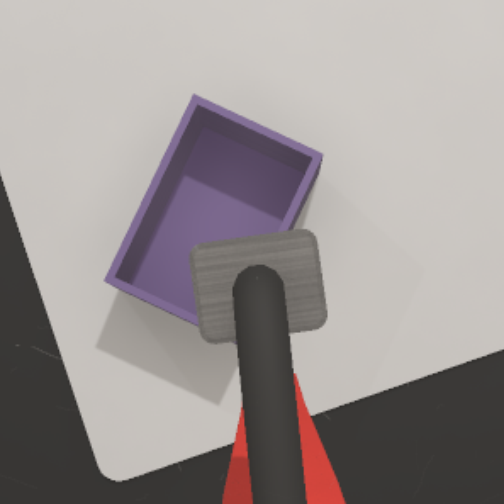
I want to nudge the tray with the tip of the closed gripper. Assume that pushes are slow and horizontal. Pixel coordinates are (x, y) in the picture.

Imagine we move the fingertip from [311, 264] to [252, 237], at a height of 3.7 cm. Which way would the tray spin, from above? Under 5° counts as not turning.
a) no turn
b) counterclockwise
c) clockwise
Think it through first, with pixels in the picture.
In the picture, it goes mostly left.
The center of mass is at [217, 226]. Projected to the push's height, it's at [215, 220].
The push's line passes through the center of mass.
Pushing left, through the center of mass, slides it with almost no turn.
Answer: a
